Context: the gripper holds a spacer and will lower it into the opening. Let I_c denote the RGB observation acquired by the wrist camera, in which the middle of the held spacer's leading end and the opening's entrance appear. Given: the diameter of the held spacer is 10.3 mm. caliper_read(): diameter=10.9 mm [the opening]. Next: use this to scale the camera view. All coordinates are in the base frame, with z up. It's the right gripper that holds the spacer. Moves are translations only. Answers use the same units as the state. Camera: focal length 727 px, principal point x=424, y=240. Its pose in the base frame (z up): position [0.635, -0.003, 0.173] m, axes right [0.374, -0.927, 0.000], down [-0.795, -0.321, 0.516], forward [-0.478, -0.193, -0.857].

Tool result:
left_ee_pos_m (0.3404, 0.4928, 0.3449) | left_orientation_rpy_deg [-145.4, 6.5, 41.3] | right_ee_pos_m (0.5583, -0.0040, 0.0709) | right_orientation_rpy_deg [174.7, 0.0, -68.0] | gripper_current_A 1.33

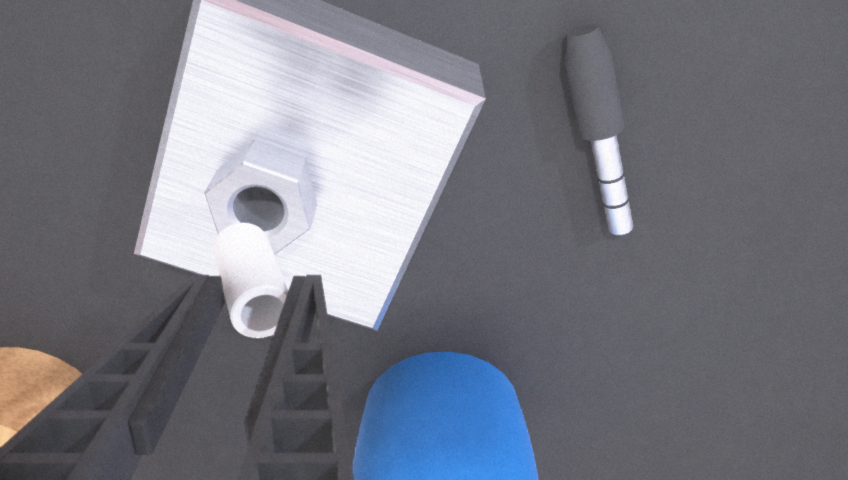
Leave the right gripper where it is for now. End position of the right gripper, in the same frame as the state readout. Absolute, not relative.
(0.5583, -0.0040, 0.0709)
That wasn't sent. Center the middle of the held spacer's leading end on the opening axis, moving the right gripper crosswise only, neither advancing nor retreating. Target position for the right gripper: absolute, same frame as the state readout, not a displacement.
(0.5560, -0.0043, 0.0709)
